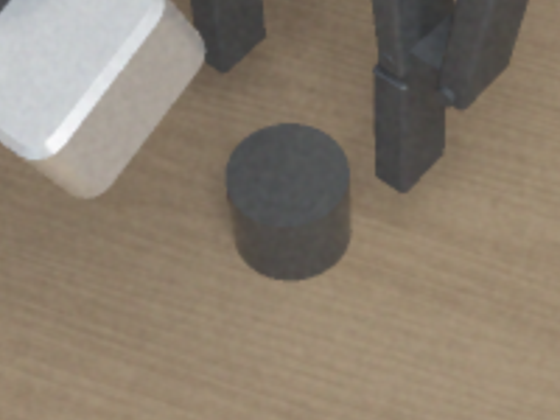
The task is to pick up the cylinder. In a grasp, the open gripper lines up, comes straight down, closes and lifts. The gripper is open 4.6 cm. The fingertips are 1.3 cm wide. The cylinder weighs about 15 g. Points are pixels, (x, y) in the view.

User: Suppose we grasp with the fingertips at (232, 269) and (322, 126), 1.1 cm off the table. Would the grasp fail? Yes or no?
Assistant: No
